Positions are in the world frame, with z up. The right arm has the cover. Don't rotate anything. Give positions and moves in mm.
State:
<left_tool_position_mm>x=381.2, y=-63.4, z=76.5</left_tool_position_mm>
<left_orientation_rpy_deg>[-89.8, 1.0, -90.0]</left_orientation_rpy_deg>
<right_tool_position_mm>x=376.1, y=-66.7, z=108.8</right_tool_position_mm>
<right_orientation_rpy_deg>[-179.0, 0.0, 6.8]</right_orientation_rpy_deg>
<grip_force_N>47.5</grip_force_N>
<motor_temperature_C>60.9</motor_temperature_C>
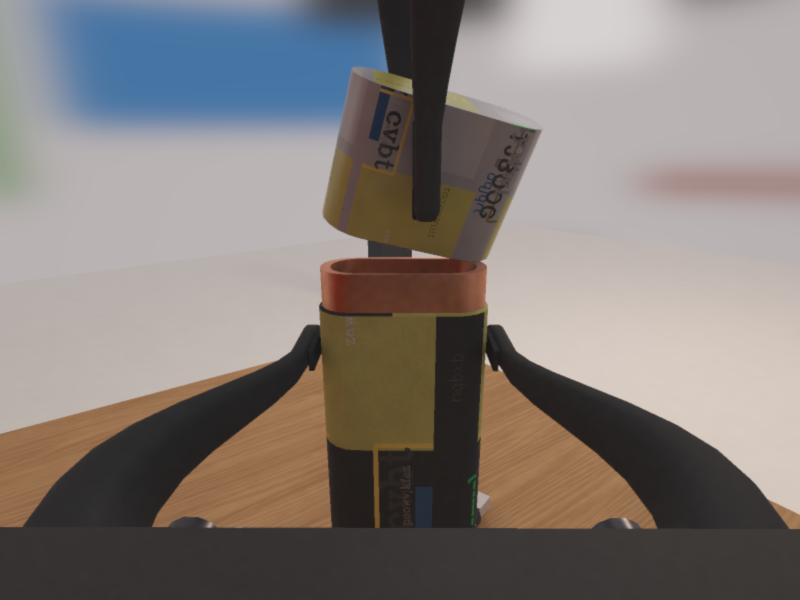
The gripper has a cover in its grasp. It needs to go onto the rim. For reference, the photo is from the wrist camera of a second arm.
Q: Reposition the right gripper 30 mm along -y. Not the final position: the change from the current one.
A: x=0.0, y=-30.0, z=0.0
